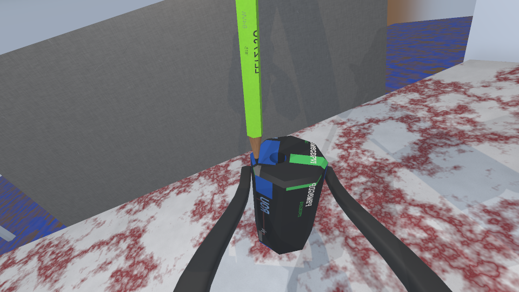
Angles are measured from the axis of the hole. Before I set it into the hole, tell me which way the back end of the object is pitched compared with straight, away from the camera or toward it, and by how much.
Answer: Away from the camera by 5°
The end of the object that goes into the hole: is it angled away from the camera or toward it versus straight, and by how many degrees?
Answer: Toward the camera, 5°
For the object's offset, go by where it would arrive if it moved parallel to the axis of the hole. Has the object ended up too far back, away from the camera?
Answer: No
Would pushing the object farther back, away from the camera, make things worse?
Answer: No
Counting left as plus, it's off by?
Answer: 12.4 mm
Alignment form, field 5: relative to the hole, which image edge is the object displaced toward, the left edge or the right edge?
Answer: Left edge
